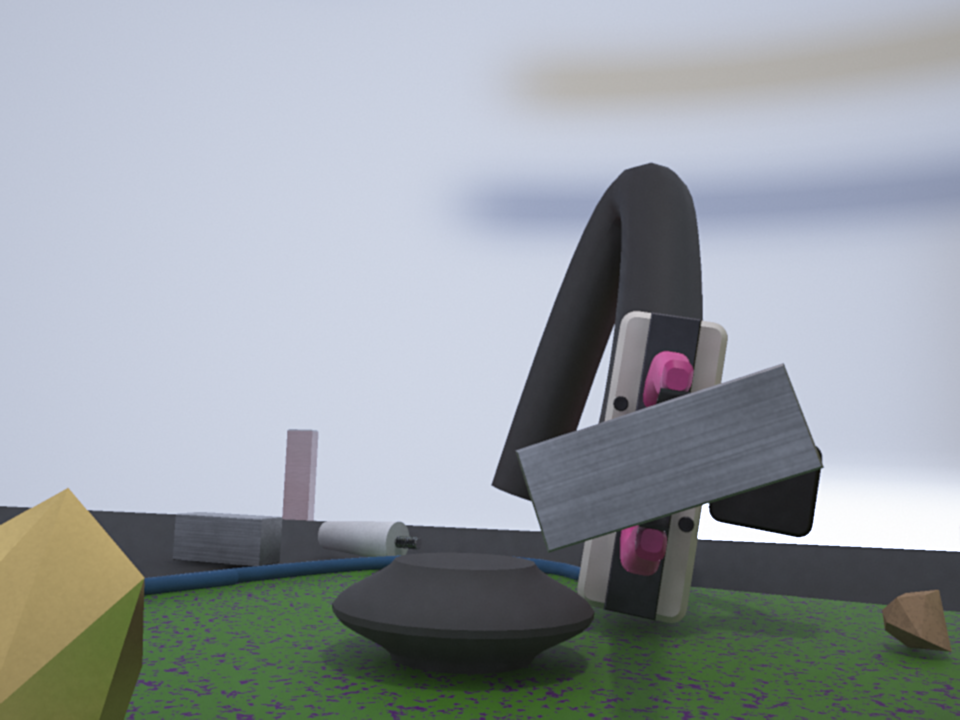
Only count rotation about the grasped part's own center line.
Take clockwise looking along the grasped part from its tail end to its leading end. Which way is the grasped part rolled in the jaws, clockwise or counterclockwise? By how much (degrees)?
Clockwise, 28 degrees
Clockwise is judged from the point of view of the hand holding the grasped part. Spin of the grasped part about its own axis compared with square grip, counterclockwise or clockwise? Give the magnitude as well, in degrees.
Clockwise, 28 degrees
